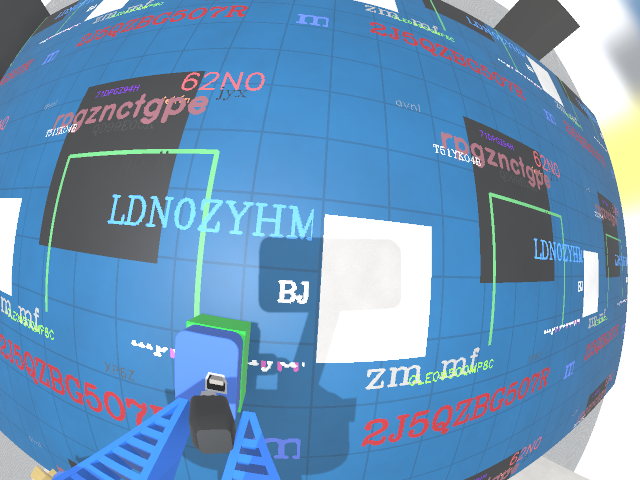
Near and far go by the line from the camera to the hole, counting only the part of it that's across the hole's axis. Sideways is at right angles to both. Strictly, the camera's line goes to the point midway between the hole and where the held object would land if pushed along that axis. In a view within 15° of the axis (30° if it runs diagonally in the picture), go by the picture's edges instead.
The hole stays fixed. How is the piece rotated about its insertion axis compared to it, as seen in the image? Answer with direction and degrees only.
counterclockwise 6.3 degrees

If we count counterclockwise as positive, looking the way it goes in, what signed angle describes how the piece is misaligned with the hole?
6.3°

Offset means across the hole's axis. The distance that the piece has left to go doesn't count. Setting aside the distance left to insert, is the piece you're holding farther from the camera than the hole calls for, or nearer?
Farther

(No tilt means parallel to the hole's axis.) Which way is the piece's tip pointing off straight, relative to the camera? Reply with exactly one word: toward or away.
away

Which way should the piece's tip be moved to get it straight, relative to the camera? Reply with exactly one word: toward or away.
toward

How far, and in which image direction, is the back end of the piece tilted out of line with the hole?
11.4° to the right

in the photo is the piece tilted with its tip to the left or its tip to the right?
left

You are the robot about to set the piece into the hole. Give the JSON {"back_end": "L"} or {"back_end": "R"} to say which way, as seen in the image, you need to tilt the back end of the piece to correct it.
{"back_end": "L"}
